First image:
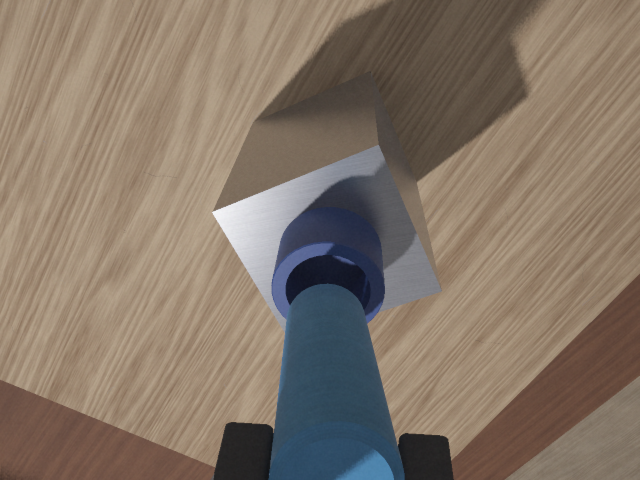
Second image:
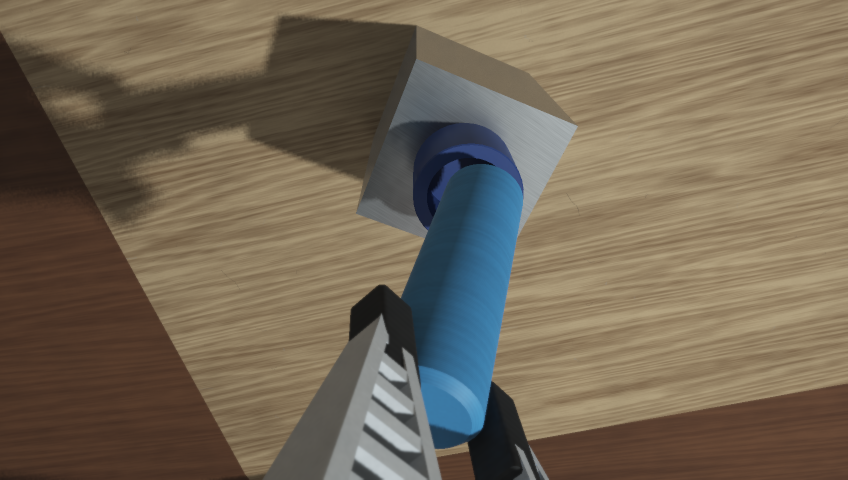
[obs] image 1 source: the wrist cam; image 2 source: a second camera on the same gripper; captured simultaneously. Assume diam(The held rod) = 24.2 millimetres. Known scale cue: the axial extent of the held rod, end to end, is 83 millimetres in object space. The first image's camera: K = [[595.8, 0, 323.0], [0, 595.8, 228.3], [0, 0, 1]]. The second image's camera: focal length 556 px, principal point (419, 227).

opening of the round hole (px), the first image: (327, 291)
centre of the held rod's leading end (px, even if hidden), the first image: (325, 319)
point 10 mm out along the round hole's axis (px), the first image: (326, 310)
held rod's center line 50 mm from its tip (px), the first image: (331, 398)
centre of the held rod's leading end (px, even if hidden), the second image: (484, 195)
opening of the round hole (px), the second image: (468, 197)
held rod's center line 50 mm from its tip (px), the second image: (453, 303)
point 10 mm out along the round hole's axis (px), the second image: (471, 210)
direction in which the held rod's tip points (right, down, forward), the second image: [0.24, -0.56, 0.79]
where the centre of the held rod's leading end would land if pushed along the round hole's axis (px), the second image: (482, 187)
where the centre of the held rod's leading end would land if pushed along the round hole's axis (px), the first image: (326, 305)
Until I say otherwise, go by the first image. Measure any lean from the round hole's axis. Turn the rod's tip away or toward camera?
toward
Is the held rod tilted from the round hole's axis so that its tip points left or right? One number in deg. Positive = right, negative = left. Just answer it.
-3
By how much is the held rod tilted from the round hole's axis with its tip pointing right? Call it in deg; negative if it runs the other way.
-3
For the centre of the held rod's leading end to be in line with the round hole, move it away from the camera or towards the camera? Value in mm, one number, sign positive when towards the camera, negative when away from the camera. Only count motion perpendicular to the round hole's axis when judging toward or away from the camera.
5.5
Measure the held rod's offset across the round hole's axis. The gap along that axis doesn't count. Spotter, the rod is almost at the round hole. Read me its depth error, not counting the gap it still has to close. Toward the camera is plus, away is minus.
-5.5 mm
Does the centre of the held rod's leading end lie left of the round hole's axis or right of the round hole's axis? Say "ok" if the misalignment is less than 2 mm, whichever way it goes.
ok
